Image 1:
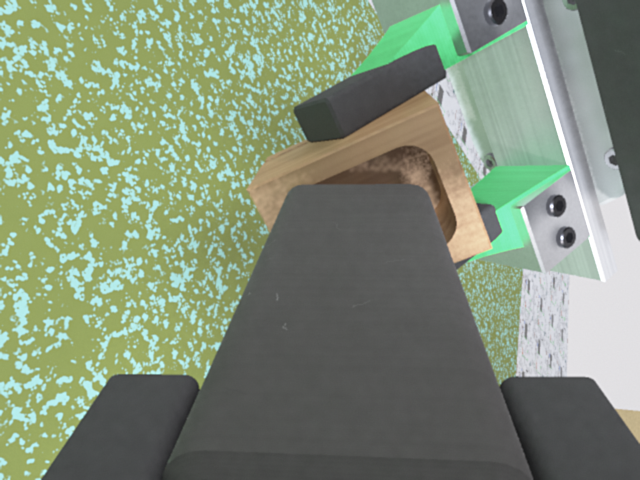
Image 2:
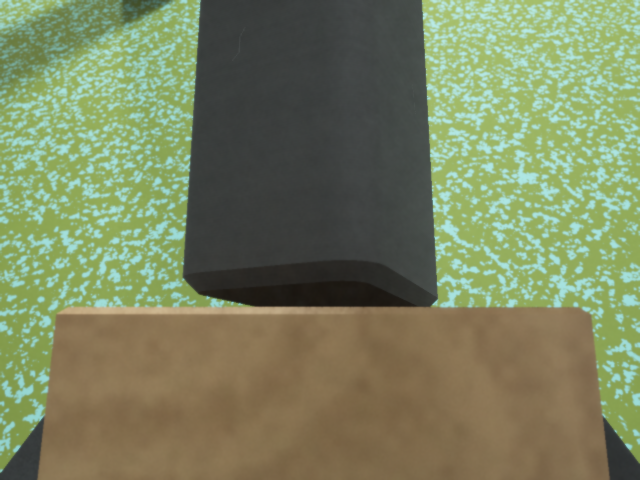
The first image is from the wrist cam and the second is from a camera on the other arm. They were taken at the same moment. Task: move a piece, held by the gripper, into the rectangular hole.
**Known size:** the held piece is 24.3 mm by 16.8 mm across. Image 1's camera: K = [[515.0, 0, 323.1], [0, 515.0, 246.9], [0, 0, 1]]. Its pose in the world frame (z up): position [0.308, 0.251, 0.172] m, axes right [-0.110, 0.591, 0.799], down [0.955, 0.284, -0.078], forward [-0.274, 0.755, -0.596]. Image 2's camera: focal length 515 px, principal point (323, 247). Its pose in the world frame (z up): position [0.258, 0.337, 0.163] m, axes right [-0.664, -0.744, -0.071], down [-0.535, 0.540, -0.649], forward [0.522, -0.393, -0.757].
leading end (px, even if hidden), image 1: (357, 229)
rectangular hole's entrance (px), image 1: (370, 220)
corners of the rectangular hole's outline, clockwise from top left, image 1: (275, 200), (424, 135), (464, 238), (324, 293)
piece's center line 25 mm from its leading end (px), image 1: (354, 301)
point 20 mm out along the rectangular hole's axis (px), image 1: (375, 269)
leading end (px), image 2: (326, 303)
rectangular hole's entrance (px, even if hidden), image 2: (323, 327)
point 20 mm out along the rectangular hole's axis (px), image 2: (323, 112)
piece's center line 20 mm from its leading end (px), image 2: (325, 105)
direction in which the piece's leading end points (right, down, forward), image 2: [0.00, 0.97, -0.23]
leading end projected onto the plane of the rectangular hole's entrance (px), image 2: (326, 329)
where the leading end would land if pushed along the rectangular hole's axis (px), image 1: (356, 224)
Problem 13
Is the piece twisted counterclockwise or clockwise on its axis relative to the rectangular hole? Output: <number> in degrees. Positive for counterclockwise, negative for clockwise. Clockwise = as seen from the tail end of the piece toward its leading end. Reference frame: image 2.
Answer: -24
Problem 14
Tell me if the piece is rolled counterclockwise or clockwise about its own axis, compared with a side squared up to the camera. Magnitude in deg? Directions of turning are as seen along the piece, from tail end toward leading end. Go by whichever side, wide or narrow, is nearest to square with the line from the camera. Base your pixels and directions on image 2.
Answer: 23° clockwise
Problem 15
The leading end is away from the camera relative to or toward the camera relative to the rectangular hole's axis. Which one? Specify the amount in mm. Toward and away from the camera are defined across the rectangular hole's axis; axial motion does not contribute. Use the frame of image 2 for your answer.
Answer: 2.6 mm away
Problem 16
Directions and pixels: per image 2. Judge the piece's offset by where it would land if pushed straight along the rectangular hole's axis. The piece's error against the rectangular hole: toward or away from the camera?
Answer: Away
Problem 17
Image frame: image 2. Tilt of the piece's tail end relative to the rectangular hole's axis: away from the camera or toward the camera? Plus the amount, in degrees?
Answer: 1° away
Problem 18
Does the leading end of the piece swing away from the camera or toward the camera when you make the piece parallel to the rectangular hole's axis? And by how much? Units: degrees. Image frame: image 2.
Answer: 1° away
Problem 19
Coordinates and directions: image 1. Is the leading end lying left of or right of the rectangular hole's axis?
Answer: left
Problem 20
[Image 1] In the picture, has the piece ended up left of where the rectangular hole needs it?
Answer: Yes
